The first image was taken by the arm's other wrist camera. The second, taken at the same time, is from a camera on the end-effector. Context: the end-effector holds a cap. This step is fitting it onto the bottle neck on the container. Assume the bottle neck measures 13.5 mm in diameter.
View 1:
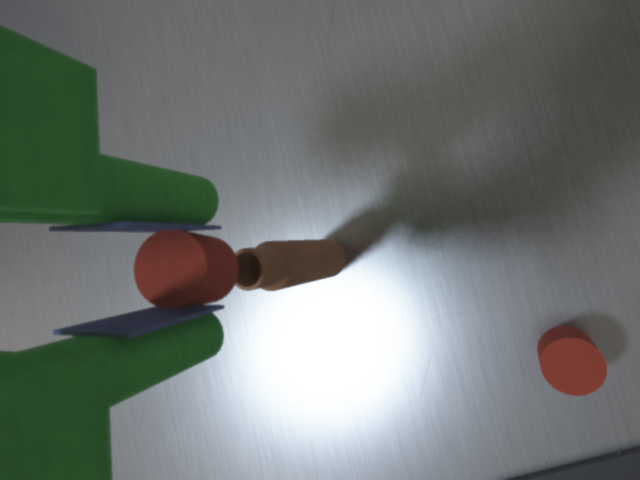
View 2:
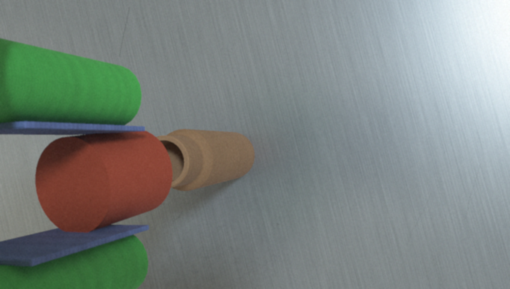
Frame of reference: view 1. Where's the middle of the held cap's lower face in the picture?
[207, 269]
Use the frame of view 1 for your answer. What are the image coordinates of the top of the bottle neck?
[246, 269]
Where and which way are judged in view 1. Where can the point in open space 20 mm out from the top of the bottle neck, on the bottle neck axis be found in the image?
[205, 274]
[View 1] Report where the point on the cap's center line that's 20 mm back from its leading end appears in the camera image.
[170, 268]
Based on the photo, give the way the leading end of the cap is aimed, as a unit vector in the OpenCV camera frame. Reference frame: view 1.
[0.21, 0.08, 0.98]
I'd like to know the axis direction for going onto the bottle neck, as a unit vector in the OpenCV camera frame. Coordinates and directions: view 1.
[0.42, -0.01, 0.91]
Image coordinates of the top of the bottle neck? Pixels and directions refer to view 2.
[163, 162]
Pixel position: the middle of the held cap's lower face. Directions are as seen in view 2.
[138, 170]
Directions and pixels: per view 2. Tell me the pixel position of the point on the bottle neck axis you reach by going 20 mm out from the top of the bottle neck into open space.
[128, 165]
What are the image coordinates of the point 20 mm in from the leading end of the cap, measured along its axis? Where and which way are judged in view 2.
[72, 185]
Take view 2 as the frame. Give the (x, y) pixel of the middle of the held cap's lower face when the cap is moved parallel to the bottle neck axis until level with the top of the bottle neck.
[167, 166]
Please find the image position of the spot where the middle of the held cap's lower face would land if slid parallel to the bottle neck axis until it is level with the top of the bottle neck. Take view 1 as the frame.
[242, 265]
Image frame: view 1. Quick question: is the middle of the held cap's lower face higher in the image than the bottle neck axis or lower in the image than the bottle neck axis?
Higher
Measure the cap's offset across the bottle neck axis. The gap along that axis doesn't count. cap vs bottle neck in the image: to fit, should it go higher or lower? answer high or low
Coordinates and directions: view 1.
low
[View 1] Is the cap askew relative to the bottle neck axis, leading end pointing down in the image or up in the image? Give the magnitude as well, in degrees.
Down, 4°
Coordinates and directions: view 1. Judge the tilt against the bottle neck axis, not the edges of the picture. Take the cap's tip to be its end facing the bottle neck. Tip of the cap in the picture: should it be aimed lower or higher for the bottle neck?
higher
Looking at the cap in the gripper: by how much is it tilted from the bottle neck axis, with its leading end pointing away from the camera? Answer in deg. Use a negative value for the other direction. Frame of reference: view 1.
13
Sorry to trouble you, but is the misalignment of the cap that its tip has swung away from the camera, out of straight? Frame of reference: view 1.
Yes
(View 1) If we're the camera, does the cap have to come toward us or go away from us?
toward us
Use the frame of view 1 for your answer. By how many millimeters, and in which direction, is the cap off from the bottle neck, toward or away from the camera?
1.0 mm away from the camera
